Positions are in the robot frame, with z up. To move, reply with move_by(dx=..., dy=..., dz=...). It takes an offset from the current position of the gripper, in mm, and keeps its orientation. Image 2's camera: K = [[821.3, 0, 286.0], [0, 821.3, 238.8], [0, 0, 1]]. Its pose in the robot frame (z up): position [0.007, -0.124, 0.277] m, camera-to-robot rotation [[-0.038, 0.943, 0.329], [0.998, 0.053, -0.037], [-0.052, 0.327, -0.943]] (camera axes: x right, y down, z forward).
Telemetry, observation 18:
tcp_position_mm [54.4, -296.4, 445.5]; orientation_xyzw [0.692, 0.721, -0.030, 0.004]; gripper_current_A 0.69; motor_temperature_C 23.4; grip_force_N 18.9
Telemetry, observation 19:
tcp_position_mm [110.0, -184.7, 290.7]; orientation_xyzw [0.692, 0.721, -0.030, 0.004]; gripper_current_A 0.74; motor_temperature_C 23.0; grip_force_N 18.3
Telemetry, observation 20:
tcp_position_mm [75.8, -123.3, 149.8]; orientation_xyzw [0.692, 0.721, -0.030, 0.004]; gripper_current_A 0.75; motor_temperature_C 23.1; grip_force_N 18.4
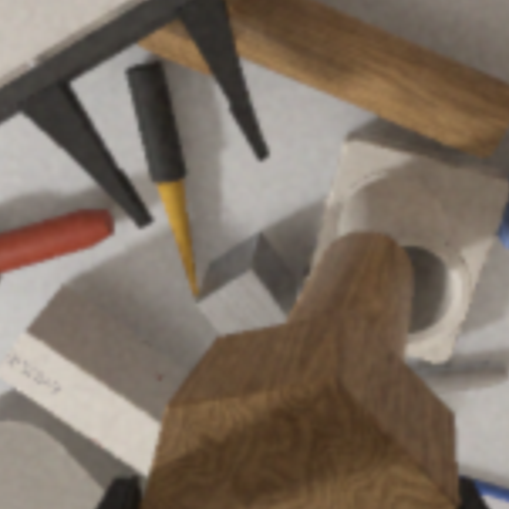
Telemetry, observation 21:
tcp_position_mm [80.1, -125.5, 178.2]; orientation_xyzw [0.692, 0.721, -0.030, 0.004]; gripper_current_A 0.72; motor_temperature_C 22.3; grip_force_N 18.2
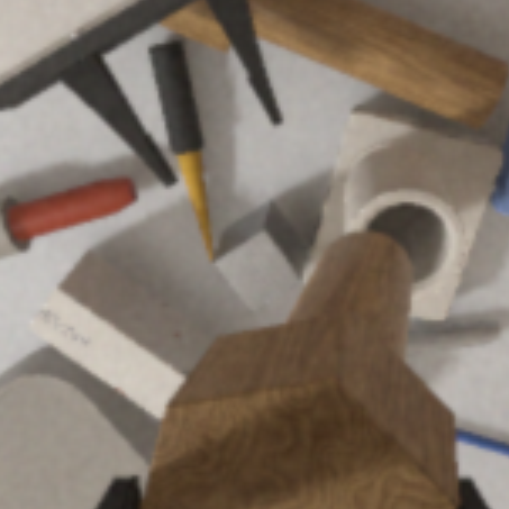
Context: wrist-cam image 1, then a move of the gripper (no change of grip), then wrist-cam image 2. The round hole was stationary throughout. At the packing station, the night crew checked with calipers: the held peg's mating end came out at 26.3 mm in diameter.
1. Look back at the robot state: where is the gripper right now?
[80.1, -125.5, 178.2]
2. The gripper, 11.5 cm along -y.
move_by(dx=0.0, dy=-115.0, dz=0.0)
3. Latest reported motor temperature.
22.3 C
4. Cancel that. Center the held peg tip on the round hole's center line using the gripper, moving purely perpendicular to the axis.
move_by(dx=3.5, dy=14.8, dz=0.0)
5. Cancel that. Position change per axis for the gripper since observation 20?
[4.3, -2.2, 28.4]
